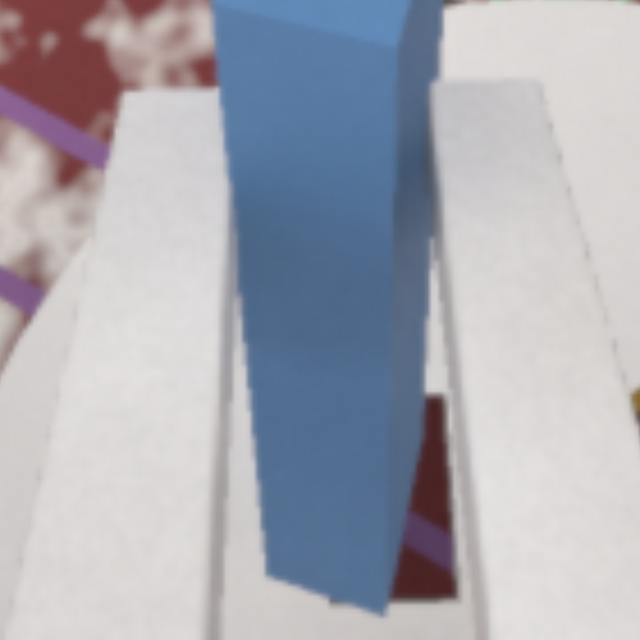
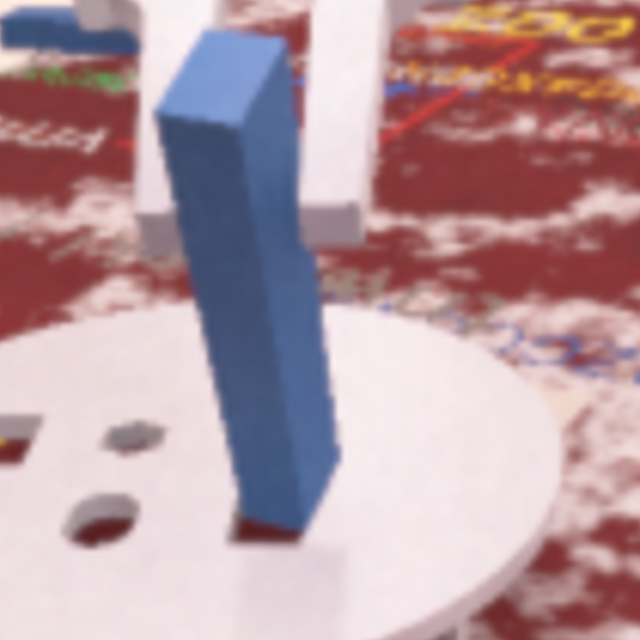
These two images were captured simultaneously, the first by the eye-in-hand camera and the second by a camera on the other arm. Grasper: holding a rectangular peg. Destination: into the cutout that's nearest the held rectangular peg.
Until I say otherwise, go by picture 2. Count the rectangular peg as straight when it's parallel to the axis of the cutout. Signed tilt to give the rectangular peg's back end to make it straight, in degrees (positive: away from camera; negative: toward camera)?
+22°
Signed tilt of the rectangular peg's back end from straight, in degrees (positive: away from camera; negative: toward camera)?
-22°
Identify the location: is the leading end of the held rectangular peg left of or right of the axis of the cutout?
Right
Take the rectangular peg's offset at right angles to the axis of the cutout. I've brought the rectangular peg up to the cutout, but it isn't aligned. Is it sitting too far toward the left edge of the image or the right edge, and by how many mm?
The right edge, 4.5 mm
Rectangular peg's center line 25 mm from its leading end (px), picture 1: [345, 381]
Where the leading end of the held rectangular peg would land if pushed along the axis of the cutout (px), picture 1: [347, 502]
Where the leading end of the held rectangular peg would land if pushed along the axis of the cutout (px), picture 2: [294, 516]
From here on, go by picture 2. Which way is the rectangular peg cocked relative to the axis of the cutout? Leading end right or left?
Right
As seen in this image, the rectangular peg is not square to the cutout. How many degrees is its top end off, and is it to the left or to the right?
4 degrees, to the left
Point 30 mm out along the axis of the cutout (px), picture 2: [255, 362]
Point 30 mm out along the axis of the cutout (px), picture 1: [399, 500]
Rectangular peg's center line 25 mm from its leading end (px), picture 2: [275, 392]
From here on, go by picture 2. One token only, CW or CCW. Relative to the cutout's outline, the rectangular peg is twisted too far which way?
CW
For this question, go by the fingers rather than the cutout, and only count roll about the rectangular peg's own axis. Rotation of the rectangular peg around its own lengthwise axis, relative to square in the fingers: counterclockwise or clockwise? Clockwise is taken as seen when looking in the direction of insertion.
Clockwise
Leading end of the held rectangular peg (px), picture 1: [347, 503]
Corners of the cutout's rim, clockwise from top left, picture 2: [238, 492], [312, 492], [301, 545], [223, 545]
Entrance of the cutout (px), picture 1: [389, 495]
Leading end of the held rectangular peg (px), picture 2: [292, 488]
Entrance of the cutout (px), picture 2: [268, 518]
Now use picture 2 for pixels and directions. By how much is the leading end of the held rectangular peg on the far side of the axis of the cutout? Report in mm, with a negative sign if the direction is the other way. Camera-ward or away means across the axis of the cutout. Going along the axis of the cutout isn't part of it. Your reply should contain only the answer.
-0.3
